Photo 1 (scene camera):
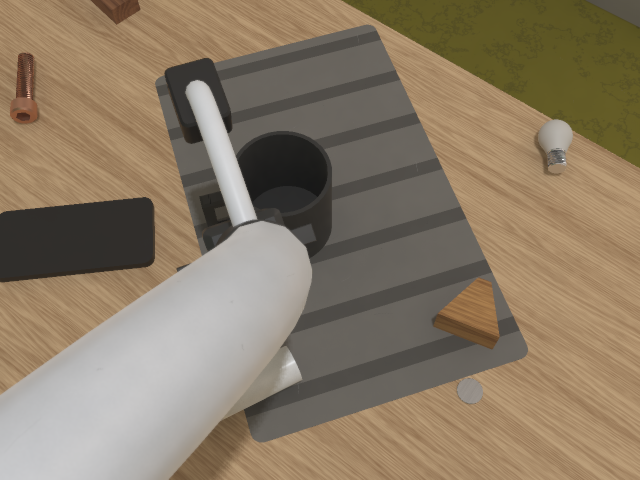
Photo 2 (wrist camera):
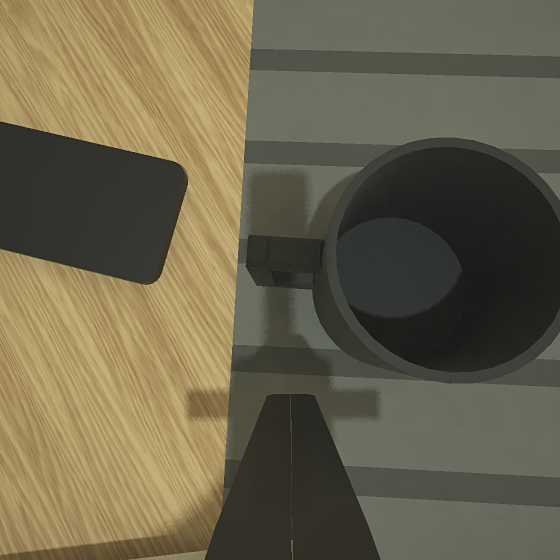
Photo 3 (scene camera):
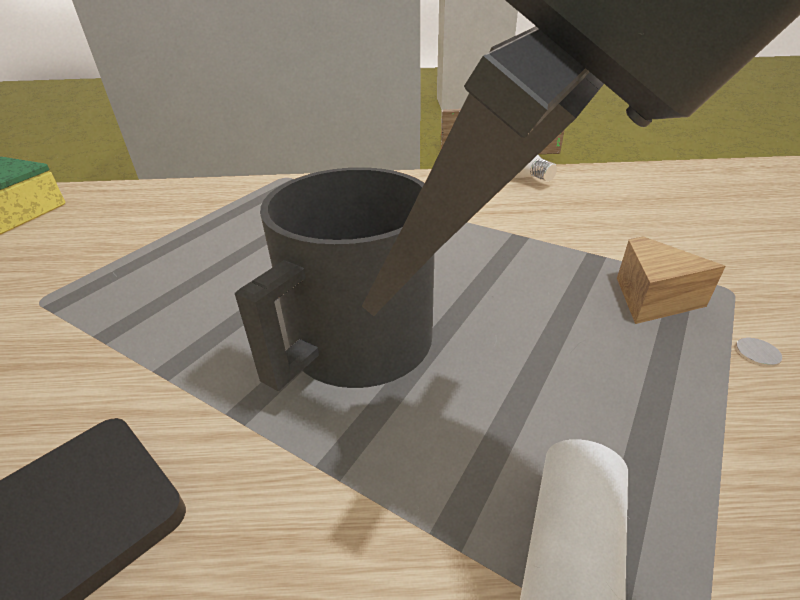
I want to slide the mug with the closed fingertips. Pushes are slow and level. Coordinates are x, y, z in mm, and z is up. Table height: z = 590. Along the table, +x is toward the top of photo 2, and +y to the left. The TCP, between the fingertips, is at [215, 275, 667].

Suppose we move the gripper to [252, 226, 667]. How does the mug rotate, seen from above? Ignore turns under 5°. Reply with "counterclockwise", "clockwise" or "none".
counterclockwise
